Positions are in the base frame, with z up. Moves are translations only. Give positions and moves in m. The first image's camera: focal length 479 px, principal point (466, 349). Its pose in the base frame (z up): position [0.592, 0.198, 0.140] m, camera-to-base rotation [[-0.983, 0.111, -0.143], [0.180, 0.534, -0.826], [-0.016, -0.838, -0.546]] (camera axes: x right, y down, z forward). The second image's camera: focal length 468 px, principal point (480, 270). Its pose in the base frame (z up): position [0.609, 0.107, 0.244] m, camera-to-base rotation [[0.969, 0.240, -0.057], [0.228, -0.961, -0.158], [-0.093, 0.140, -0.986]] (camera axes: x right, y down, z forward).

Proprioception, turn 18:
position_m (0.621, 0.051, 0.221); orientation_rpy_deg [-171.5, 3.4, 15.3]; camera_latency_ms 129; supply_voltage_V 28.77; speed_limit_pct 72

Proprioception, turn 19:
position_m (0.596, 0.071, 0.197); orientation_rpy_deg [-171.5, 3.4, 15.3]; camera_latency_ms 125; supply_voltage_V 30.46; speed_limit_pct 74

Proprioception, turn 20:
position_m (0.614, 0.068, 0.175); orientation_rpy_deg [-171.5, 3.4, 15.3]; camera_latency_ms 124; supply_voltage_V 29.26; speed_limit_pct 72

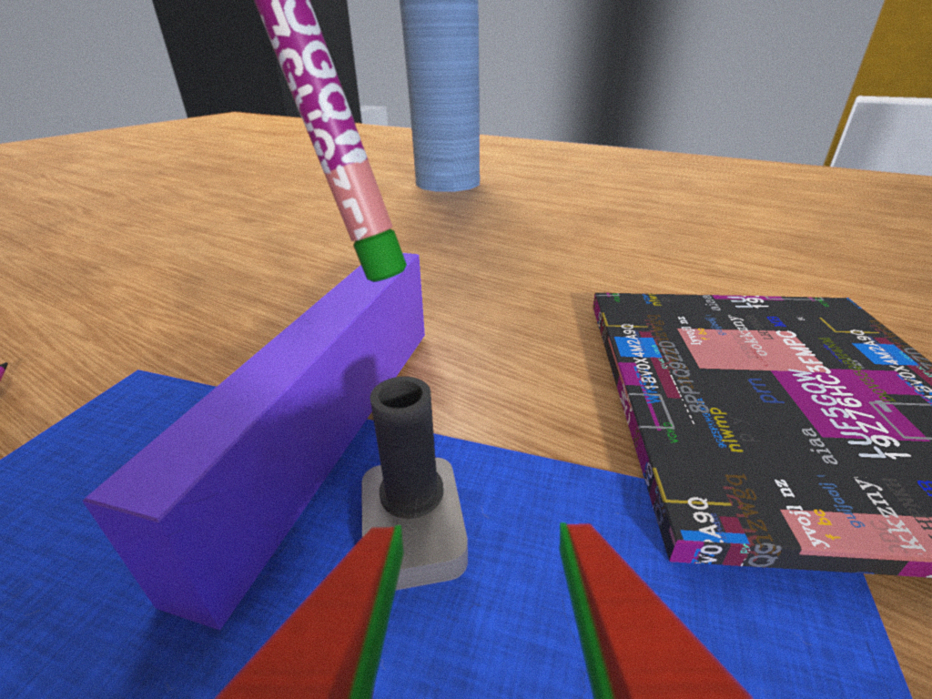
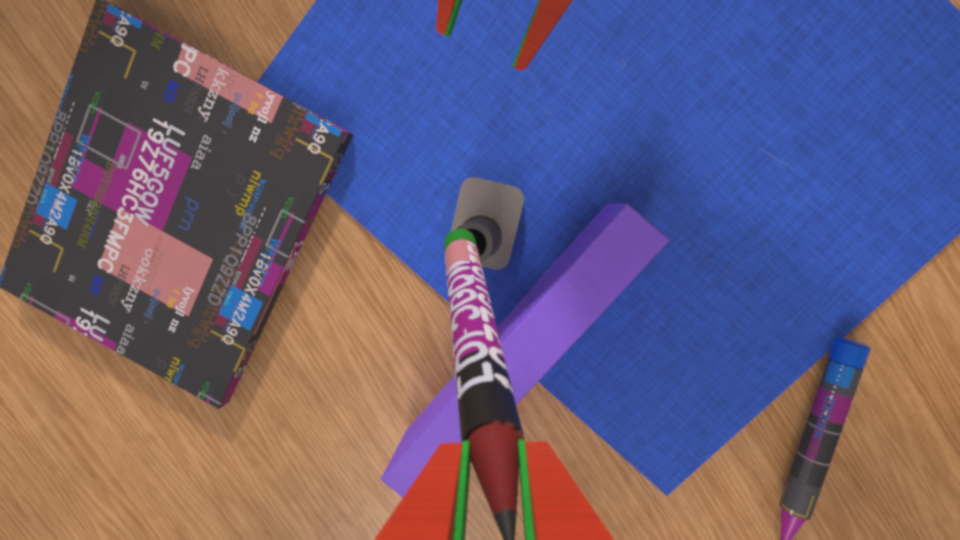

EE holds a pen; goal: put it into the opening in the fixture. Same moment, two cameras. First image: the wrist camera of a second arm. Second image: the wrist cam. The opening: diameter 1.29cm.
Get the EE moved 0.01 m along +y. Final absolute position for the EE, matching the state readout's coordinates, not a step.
(0.614, 0.078, 0.175)

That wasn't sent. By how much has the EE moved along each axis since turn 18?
(-0.007, 0.017, -0.046)

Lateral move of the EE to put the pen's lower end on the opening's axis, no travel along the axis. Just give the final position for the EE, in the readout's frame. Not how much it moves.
(0.614, 0.064, 0.175)
